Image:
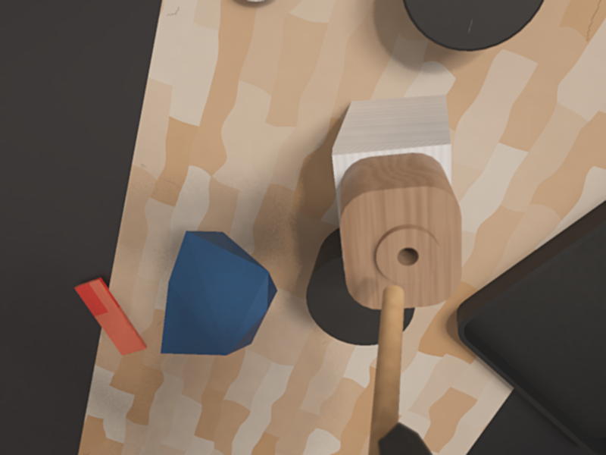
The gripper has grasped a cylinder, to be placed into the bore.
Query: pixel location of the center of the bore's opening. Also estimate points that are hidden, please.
[407, 256]

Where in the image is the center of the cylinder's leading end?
[393, 293]

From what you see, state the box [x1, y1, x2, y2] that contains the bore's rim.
[397, 247, 418, 265]

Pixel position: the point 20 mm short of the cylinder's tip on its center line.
[389, 353]

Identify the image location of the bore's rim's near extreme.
[406, 247]

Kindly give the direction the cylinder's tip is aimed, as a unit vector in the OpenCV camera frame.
[0.17, -0.57, 0.80]

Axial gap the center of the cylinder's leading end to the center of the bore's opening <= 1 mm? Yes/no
No

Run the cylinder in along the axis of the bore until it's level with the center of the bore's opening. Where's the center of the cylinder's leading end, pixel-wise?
[388, 257]

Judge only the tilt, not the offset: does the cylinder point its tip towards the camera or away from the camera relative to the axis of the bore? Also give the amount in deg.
6 deg towards

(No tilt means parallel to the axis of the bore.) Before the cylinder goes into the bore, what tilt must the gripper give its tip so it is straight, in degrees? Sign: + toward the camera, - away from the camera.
-6°

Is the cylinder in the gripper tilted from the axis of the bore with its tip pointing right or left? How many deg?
8 deg right

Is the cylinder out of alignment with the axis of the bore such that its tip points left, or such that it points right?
Right
